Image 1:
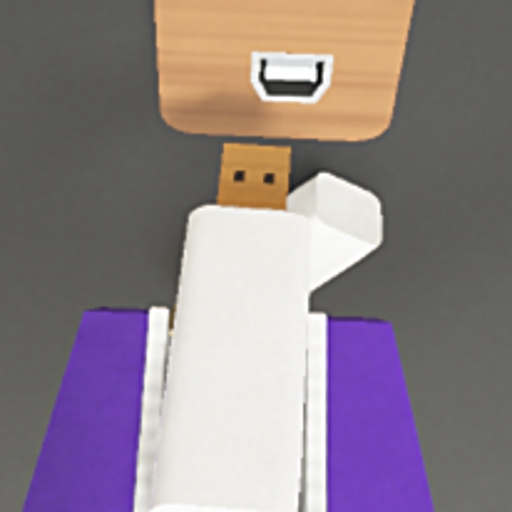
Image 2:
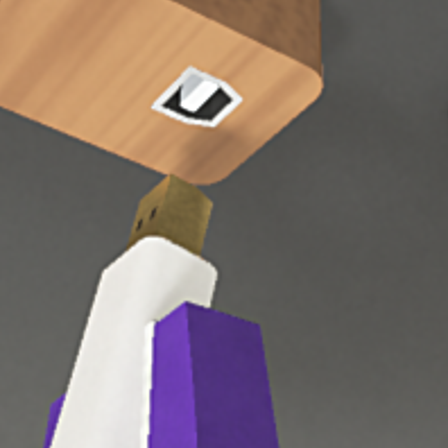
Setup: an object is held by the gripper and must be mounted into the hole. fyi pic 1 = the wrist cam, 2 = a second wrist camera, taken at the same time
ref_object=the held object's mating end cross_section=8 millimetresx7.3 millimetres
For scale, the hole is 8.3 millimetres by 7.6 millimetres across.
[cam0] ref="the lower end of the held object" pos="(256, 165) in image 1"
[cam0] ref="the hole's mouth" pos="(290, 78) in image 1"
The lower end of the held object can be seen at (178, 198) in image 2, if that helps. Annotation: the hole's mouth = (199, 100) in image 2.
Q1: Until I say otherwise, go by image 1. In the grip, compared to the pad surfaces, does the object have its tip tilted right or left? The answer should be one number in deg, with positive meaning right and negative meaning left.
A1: 3

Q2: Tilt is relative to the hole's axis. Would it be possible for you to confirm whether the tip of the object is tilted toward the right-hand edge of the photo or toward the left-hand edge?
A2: It is tilted toward the right-hand edge.

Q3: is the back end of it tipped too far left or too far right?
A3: left

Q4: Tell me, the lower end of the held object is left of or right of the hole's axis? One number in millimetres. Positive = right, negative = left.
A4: -4.0

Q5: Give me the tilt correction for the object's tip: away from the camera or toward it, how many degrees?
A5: Toward the camera, 9°

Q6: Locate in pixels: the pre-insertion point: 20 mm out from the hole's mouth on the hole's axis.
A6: (288, 205)

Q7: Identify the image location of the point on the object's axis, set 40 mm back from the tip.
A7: (230, 444)

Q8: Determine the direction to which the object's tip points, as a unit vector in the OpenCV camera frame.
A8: [0.07, -0.72, 0.69]

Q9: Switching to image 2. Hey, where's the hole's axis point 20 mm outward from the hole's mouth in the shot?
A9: (193, 220)

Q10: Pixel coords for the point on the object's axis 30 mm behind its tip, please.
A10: (127, 394)

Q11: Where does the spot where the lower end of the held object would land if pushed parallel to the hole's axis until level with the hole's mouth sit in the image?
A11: (183, 115)

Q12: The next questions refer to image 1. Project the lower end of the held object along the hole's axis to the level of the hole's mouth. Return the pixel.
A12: (260, 76)

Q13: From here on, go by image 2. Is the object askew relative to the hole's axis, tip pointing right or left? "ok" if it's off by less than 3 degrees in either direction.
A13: right

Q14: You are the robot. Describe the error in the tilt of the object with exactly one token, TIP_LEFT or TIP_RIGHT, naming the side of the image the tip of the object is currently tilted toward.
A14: TIP_RIGHT

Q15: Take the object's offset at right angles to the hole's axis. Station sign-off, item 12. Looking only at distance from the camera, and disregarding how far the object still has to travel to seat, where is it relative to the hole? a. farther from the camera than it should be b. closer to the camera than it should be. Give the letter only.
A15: a
